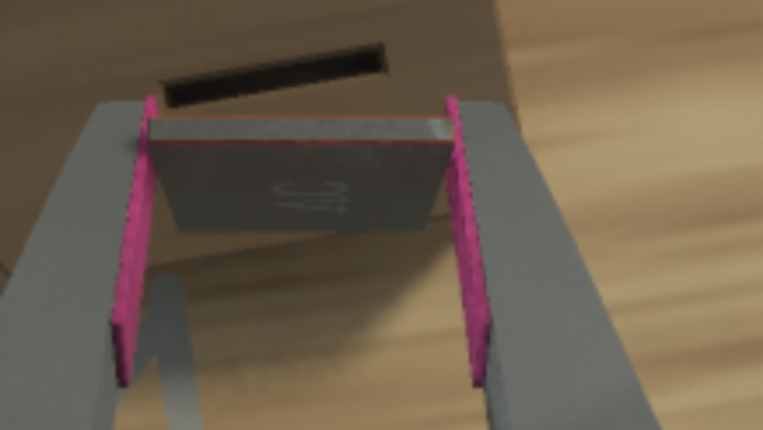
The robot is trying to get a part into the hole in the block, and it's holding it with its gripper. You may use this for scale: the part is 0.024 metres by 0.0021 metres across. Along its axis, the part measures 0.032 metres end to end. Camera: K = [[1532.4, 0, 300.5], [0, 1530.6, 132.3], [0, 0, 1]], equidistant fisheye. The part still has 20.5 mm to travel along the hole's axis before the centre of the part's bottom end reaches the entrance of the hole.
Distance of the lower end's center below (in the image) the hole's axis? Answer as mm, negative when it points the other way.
15.4
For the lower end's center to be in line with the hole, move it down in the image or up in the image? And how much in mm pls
Up, 15.4 mm
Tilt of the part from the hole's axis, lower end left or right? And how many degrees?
0°
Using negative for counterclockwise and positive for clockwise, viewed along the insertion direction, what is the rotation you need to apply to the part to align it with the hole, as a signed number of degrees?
-10°
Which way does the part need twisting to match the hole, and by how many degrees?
Counterclockwise, 10°
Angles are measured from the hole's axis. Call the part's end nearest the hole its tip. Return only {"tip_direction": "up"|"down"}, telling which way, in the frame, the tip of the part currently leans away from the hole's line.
{"tip_direction": "down"}
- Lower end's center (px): (301, 221)
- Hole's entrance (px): (272, 78)
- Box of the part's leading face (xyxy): [178, 211, 424, 232]
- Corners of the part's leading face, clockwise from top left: (179, 211), (424, 211), (424, 232), (178, 232)
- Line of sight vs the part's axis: 13°
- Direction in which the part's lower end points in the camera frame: [0.00, 0.28, 0.96]
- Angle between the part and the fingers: 49°
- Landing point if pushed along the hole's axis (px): (301, 217)
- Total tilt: 14°
